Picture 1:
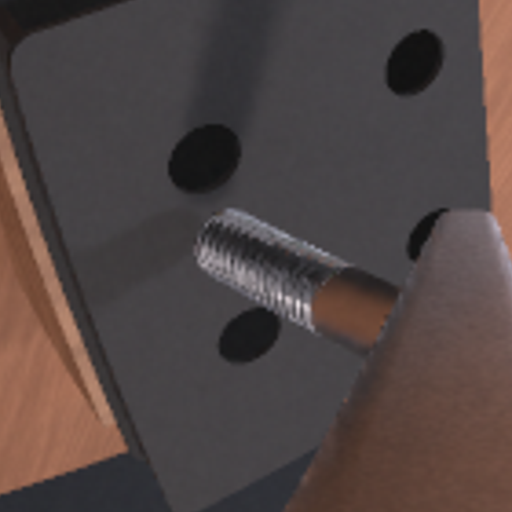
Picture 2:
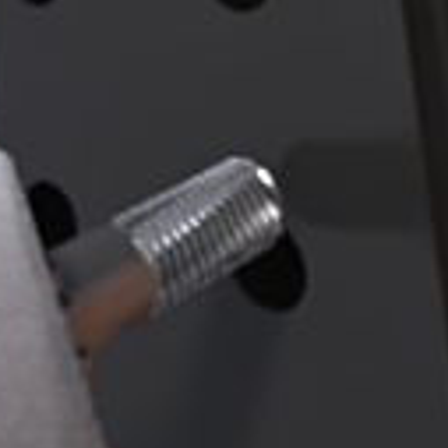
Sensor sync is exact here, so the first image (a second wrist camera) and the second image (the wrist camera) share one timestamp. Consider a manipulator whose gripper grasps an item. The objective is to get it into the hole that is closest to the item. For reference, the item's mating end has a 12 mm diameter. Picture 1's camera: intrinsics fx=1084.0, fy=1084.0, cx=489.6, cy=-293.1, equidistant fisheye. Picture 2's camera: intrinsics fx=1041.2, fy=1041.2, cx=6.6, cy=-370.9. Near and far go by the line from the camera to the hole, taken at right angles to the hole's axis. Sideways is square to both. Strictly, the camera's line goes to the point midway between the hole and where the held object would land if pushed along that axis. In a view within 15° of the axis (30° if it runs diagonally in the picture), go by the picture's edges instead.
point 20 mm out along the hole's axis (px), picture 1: [269, 223]
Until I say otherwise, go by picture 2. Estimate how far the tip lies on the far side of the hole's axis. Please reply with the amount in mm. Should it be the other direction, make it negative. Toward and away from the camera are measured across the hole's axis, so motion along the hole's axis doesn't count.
-8.0
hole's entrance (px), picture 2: [266, 264]
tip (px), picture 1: [222, 240]
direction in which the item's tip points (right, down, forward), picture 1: [-0.78, 0.00, 0.63]
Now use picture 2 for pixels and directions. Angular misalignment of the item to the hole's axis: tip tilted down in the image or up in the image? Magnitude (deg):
up, 1°
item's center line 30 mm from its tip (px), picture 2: [106, 280]
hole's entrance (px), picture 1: [205, 159]
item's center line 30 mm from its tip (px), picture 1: [355, 310]
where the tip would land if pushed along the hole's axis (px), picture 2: [276, 188]
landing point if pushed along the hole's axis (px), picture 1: [200, 217]
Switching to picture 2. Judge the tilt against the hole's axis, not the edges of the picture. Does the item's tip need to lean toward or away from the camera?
It needs to lean away from the camera.
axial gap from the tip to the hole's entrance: 7.5 mm
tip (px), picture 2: [253, 200]
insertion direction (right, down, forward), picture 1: [-0.66, -0.16, 0.74]
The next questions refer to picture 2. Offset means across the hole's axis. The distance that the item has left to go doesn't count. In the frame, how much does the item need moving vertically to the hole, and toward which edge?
7.8 mm, toward the bottom edge
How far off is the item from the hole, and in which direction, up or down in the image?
7.8 mm up
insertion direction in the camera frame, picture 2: [0.66, 0.16, 0.74]
